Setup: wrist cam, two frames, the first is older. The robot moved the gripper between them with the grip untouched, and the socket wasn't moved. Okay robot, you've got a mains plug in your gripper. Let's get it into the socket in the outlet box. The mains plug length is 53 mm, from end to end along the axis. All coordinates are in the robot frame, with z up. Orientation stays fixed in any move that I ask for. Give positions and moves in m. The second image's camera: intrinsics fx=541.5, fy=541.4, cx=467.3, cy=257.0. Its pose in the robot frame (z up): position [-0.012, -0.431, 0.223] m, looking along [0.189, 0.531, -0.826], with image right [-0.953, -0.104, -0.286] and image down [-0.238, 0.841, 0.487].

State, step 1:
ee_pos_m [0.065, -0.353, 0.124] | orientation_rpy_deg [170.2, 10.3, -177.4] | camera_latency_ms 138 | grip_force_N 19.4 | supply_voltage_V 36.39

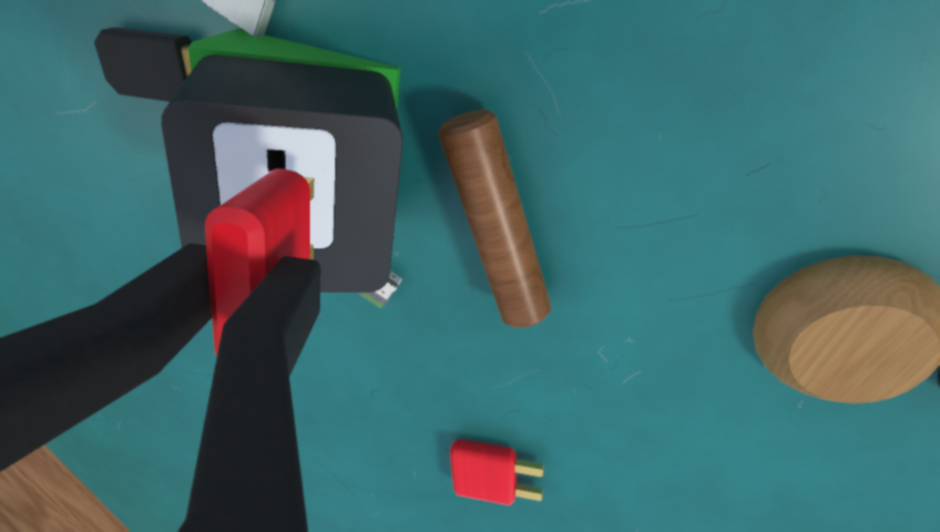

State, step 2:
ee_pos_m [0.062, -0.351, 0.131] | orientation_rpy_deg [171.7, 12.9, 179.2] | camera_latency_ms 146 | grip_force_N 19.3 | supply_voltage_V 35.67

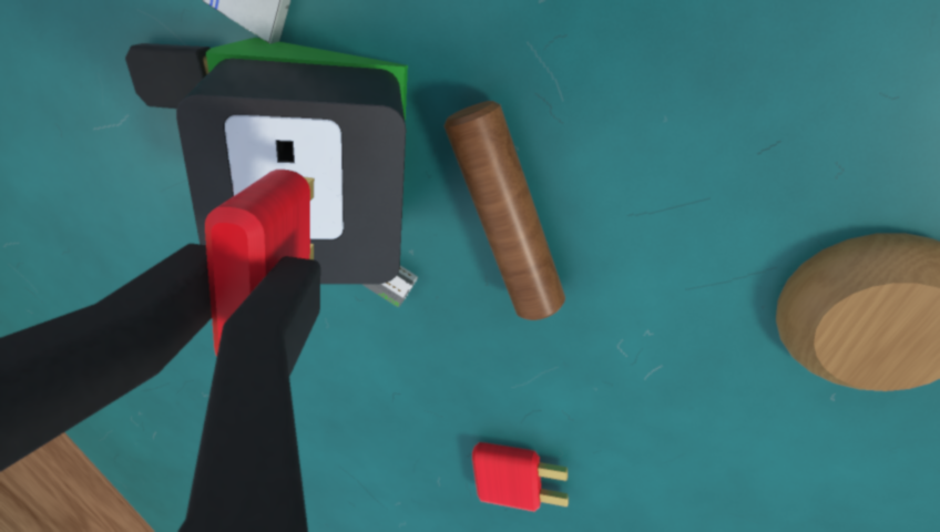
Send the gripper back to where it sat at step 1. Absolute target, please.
[0.065, -0.353, 0.124]
